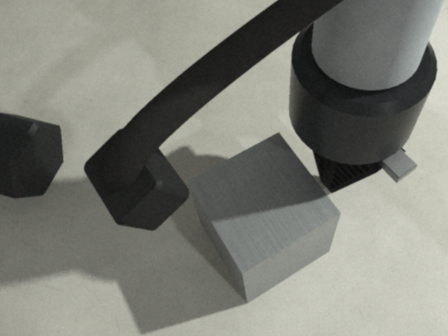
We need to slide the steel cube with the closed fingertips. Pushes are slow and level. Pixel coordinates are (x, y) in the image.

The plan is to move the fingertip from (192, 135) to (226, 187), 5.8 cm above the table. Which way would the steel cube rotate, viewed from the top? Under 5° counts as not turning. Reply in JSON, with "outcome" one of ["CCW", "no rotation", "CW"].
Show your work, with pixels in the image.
In the image, it goes mostly down.
The center of mass is at (263, 218). Projected to the push's height, it's at (262, 201).
The push's line passes left of the center of mass.
Pushing down, left of the center of mass, turns it counterclockwise.
Answer: {"outcome": "CCW"}
